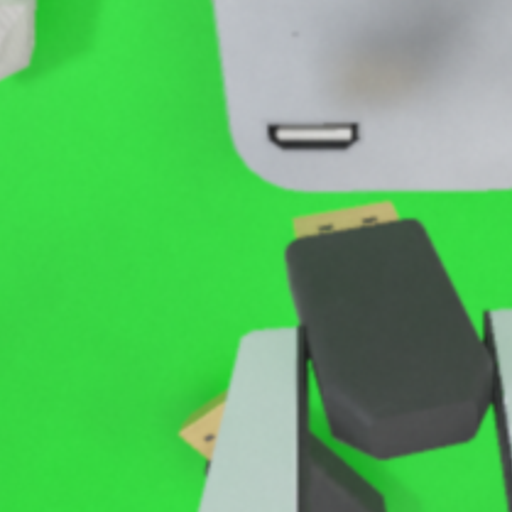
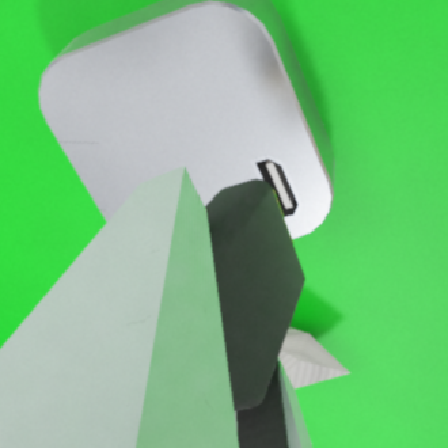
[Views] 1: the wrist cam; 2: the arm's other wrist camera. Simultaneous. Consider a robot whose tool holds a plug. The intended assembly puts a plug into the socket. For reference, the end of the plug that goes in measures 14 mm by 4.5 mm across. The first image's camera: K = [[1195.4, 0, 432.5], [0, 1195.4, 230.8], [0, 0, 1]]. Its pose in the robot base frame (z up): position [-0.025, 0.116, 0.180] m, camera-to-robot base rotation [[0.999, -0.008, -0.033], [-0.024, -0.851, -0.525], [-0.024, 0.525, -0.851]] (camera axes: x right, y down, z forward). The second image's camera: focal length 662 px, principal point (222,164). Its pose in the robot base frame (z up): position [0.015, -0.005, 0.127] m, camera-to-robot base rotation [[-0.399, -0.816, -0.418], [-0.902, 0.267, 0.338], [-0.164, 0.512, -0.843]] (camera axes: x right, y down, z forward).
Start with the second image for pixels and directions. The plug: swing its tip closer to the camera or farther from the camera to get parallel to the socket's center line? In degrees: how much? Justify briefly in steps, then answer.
Tip at (272,219)
30 mm back along its center line: (225,298)
If it were straight, that would be at (249,350)
The difference has a component of 40.4 px closer to the camera
At about 5.52 px/mm, that's 40.4 / 5.52 = 7.3 mm
Its back end leans asin(7.3 / 30) = 14° that way, so its tip points farther from the camera
=> Closer, 14°
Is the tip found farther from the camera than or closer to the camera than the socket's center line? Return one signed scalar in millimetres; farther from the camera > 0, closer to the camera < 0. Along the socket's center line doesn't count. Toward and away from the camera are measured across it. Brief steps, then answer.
The second image: tip at (272,219), socket at (279,188)
The first image: tip at (343,222), socket at (313,136)
Let g be the gap along the axis, d the offset away from the second image's camera, and s the offset to the right in the second image
s ≈ -0.3 mm
In the second image it looks 5.5 mm out along the axis: 0.55 g + 0.84 d = 5.5
In the first image it looks 6.9 mm across the axis (right is positive): -0.97 d - 0.23 s = 6.9
Solving: g = 20.8 mm, d = -7.0 mm
=> -7.0
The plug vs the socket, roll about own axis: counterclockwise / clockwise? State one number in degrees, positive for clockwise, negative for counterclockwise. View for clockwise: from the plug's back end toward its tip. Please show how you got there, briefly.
Across its tip, its midline runs from (257,181) to (286,256)
Matched to the socket, that would run from (258,181) to (285,256)
So it's rolled about 1° counterclockwise
=> -1
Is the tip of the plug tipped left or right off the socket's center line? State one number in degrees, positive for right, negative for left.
8
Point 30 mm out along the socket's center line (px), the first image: (289,239)
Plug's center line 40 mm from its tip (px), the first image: (411,396)
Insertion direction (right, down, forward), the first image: [0.02, -0.53, 0.85]
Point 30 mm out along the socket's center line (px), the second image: (262,286)
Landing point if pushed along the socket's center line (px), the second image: (282,158)
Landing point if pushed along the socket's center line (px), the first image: (354,154)
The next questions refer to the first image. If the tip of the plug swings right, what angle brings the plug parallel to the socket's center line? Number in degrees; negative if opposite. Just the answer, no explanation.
16
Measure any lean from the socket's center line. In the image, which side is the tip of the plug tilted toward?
Left
